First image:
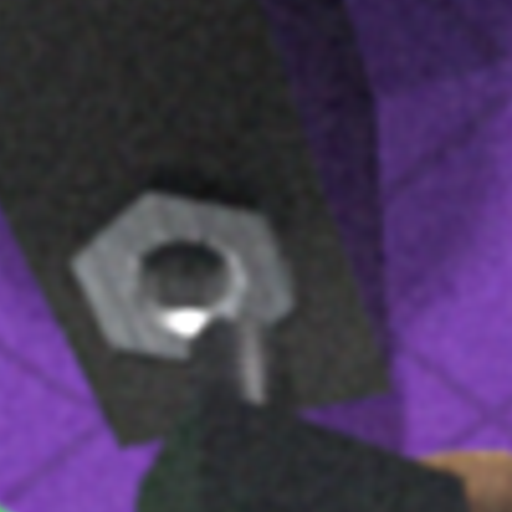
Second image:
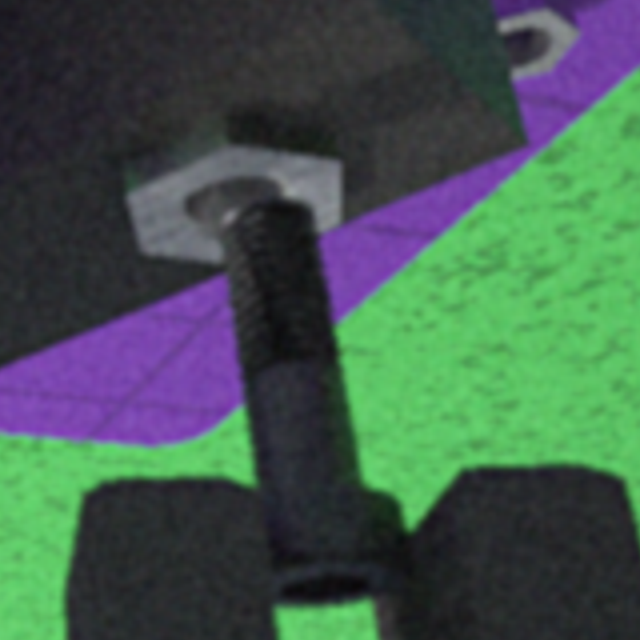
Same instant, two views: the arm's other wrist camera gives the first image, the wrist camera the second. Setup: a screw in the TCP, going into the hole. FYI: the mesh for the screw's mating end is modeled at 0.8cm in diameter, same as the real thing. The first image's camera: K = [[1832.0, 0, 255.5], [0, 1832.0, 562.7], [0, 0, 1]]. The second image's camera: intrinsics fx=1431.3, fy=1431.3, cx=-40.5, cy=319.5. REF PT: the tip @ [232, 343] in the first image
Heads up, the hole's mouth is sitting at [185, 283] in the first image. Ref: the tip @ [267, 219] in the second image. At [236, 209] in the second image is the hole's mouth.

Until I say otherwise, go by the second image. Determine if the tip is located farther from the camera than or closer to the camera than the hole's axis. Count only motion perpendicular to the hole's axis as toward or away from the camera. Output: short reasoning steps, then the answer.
The second image: tip at [267, 219], hole at [236, 209]
The first image: tip at [232, 343], hole at [185, 283]
Let g be the gap along the axis, d the offset away from the second image's camera, and s the offset to the right in the second image
s ≈ 2.3 mm
In the second image it looks 1.2 mm out along the axis: 0.86 g + 0.51 d - 0.01 s = 1.2
In the first image it looks 4.4 mm across the axis (right is positive): -0.99 d - 0.13 s = 4.4
Solving: g = 4.2 mm, d = -4.7 mm
Answer: closer

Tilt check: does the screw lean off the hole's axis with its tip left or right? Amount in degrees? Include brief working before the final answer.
Tip at [267, 219]
30 mm back along its center line: [324, 583]
If it were straight, that would be at [323, 585]
The difference has a component of 1.8 px right
At about 14.62 px/mm, that's 1.8 / 14.62 = 0.1 mm
Its rear end leans asin(0.1 / 30) = 0° that way
Answer: 0 degrees

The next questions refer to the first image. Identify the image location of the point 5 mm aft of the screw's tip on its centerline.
[231, 383]

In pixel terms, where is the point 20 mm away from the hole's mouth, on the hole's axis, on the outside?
[175, 443]

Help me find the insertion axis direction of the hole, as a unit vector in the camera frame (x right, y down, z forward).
[0.01, -0.74, 0.67]

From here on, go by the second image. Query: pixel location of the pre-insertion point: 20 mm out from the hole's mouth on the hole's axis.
[267, 428]

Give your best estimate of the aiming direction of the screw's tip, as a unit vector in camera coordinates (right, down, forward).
[-0.03, -0.88, 0.47]

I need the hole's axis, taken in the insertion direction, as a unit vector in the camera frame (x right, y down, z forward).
[-0.03, -0.89, 0.46]

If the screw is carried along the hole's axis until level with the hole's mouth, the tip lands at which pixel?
[260, 175]

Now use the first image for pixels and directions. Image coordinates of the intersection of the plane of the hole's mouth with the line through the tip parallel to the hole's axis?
[233, 312]
